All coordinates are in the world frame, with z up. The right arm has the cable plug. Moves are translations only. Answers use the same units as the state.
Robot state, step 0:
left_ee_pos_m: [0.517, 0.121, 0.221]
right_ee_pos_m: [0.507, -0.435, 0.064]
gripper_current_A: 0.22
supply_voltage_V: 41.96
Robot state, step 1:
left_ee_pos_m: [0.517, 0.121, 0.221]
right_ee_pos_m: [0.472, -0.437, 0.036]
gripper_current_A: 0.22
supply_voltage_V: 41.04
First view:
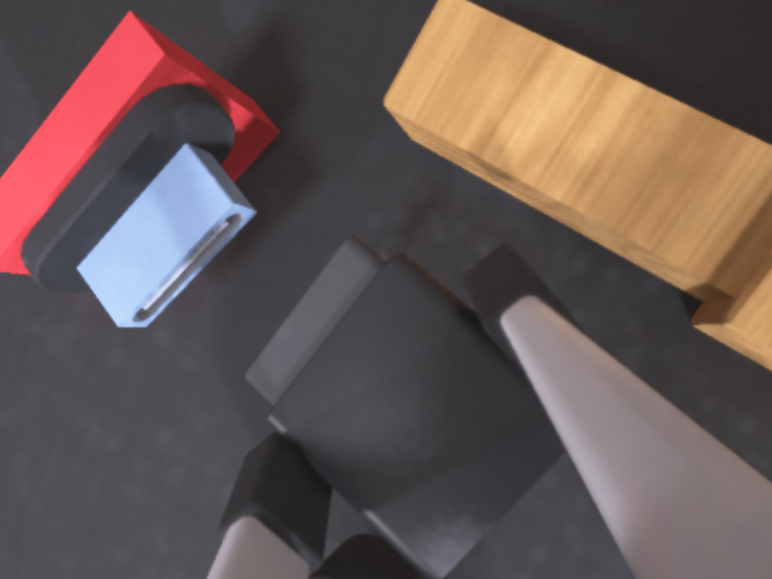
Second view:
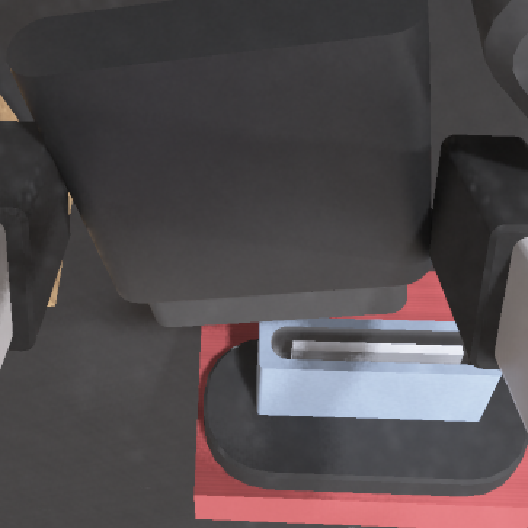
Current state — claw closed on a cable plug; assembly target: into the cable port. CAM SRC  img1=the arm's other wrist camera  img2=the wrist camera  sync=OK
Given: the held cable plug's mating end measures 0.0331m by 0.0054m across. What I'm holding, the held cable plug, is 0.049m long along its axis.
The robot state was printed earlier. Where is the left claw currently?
[0.517, 0.121, 0.221]
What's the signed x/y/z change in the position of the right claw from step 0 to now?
[-0.035, -0.002, -0.028]
